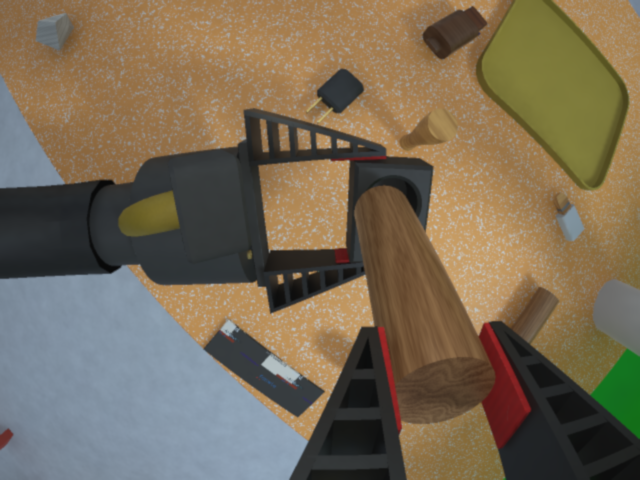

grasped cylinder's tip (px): [382, 212]
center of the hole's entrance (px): [392, 205]
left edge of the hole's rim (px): [365, 205]
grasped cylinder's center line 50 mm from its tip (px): [401, 266]
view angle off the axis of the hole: 21.6°
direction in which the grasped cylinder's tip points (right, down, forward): [0.01, -0.48, 0.88]
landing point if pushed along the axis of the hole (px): [378, 205]
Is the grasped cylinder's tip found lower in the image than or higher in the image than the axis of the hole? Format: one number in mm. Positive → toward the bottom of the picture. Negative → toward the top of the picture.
0
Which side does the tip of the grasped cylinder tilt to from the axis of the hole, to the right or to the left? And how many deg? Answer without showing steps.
right, 1.6°
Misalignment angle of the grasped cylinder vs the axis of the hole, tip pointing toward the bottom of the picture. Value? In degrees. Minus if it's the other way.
-5.4
